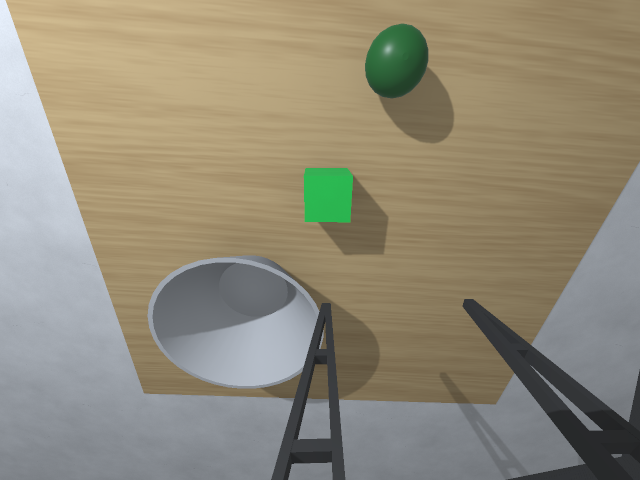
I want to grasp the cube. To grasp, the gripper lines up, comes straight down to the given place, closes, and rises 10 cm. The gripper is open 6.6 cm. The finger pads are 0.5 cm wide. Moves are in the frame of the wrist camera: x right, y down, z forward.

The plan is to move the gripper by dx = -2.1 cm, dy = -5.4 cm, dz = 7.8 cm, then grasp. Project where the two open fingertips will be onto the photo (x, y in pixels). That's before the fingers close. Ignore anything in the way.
(300, 213) and (382, 211)

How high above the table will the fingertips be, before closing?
1.2 cm

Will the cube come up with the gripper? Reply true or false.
false

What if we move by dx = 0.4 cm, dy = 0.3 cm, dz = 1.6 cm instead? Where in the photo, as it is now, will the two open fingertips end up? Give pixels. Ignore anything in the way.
(336, 303) and (454, 300)

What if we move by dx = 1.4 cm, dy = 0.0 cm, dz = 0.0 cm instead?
(359, 306) and (492, 302)
